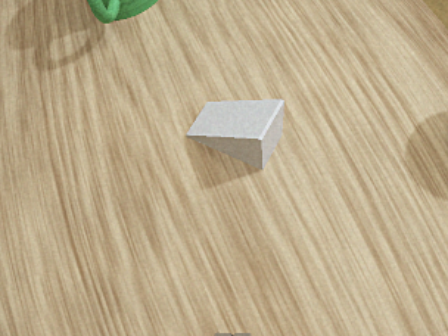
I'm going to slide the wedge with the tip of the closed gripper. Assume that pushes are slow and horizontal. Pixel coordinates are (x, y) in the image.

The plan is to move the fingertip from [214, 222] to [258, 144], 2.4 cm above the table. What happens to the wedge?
It slides, and turns counterclockwise by about 15° (seen from above).

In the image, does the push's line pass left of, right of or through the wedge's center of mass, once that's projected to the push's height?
Right of it

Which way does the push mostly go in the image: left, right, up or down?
up
